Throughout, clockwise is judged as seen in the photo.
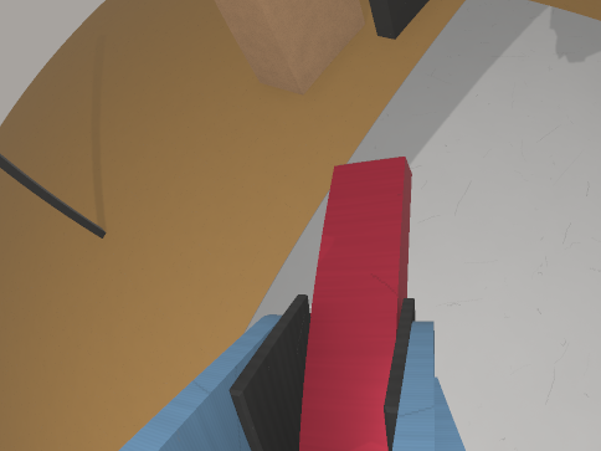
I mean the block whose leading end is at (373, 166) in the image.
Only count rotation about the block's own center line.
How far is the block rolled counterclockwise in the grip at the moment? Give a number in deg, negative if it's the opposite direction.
+11
